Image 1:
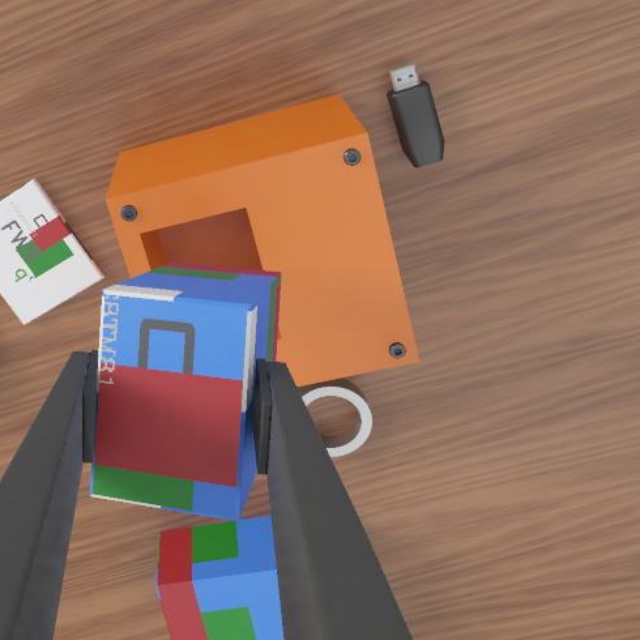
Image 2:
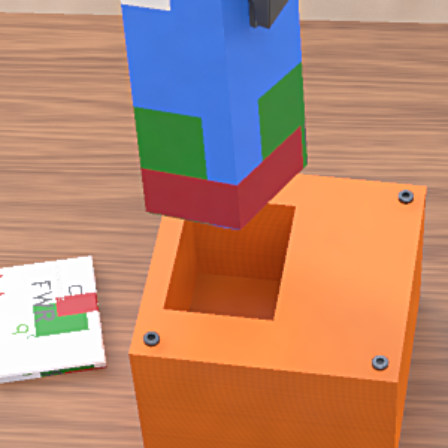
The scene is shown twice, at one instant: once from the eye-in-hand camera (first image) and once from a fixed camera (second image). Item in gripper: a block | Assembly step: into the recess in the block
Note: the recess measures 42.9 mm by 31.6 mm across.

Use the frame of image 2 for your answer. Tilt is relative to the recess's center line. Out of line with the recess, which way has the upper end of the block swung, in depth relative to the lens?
Away from the lens
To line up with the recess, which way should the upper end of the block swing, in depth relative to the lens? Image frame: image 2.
Toward the lens
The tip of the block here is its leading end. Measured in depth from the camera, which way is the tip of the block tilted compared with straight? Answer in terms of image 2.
Toward the camera
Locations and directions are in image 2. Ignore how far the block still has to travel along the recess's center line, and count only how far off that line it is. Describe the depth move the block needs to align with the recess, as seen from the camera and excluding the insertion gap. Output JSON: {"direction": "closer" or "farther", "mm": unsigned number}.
{"direction": "farther", "mm": 2.7}
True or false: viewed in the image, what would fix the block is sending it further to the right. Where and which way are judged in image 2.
False
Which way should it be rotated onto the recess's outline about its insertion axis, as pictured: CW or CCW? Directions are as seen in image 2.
CCW
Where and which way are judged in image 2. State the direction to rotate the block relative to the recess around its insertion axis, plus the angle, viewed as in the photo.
counterclockwise, 17°
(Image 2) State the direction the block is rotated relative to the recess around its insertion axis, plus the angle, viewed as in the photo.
clockwise, 17°
